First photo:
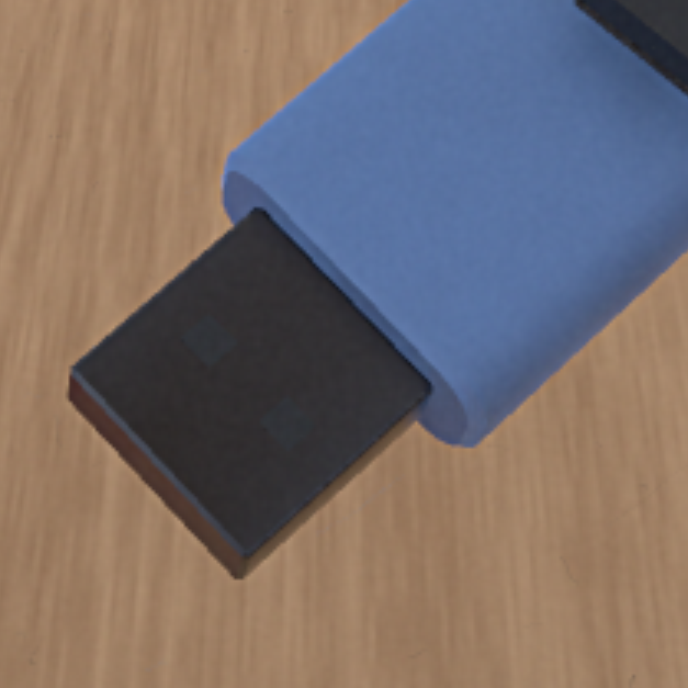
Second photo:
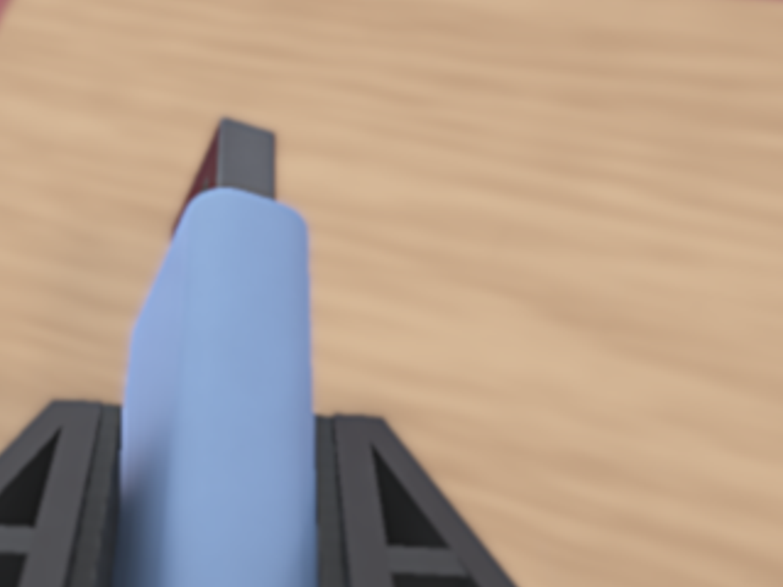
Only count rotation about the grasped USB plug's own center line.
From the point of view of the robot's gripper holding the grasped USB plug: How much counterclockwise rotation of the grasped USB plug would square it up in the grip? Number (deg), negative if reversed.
18

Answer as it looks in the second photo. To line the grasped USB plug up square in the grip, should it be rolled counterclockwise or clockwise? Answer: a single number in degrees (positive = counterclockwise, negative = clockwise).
18
